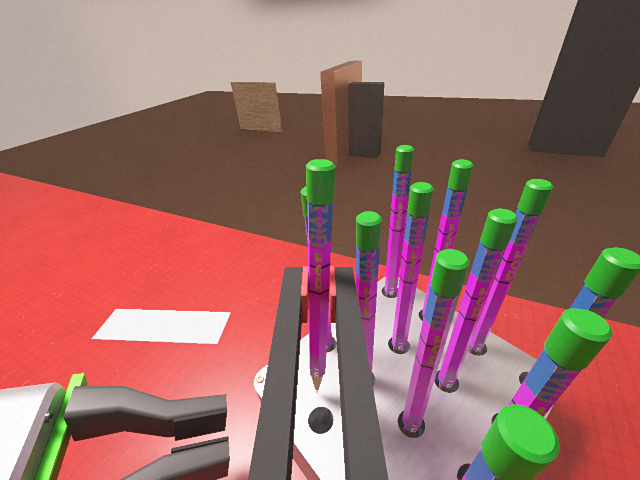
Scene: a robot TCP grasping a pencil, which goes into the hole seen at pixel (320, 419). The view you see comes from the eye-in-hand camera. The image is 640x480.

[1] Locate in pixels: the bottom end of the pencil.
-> [316, 392]
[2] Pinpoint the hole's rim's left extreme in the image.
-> [307, 422]
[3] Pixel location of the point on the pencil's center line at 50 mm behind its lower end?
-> [317, 338]
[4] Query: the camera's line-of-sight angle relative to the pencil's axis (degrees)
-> 30°
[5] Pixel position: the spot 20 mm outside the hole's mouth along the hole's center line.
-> [318, 402]
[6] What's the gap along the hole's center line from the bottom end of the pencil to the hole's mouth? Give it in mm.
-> 1.4 mm
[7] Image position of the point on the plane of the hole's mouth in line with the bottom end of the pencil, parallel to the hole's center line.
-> [317, 394]
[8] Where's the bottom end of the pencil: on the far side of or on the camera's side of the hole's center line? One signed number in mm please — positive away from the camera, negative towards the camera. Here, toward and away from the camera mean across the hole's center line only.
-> 14.8
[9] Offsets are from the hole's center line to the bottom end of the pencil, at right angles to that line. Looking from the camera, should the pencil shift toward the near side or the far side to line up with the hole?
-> Near side
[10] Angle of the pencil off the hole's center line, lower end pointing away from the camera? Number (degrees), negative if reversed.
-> -2
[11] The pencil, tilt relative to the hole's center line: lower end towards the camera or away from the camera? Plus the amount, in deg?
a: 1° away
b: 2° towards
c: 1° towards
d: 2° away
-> b
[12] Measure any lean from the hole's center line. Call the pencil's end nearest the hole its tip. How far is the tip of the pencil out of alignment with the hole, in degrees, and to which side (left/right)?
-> 5 degrees, left
